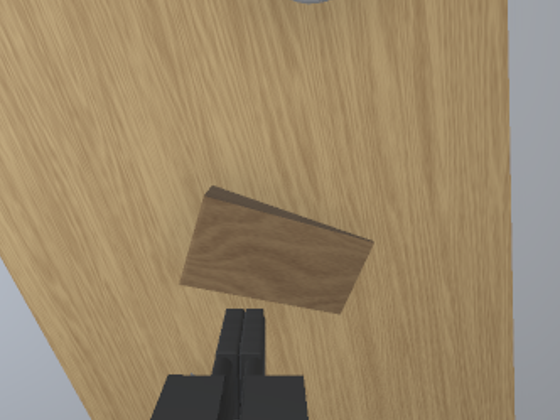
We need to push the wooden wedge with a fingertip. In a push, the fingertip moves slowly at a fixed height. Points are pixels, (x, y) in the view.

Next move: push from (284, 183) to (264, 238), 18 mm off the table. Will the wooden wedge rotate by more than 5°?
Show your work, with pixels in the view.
In the view, it goes mostly down.
The center of mass is at (257, 251).
The push's line passes through the center of mass.
Pushing down, through the center of mass, slides it with almost no turn.
Answer: No.
